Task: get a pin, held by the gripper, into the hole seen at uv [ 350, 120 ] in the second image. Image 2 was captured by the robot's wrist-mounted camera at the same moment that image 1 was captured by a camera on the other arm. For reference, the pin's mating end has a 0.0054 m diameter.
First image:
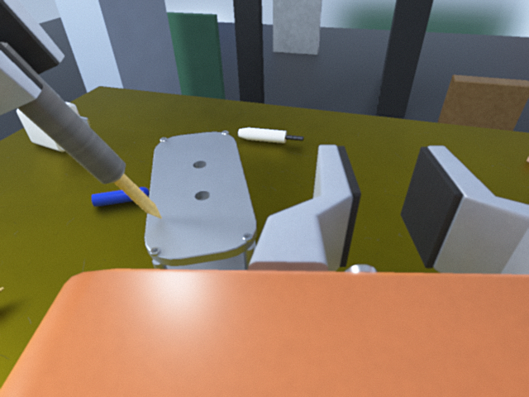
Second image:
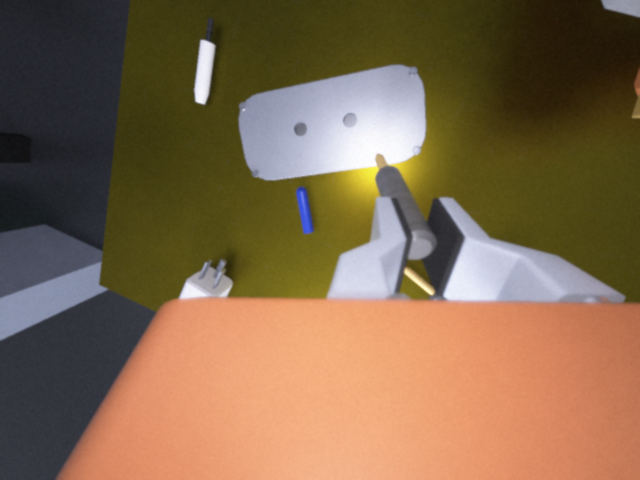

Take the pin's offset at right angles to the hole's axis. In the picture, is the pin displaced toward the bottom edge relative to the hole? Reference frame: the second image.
Yes
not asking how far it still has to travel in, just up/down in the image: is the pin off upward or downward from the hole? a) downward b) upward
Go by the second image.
a
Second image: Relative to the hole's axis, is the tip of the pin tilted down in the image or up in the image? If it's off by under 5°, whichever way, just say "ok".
Up
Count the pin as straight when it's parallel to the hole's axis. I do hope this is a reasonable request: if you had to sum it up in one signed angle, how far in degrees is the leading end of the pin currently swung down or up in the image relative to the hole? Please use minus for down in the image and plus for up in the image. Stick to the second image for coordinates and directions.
+21°
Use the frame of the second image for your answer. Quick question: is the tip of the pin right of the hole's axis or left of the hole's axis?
Right
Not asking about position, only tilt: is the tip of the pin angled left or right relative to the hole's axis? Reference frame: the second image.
Left
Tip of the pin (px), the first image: (161, 218)
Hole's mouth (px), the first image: (202, 195)
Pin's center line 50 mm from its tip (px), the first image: (81, 142)
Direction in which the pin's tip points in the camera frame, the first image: [0.37, 0.59, 0.72]
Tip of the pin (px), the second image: (377, 153)
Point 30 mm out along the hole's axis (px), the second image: (343, 111)
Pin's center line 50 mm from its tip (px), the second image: (394, 194)
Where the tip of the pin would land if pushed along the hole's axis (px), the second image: (377, 153)
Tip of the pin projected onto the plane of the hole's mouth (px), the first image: (161, 218)
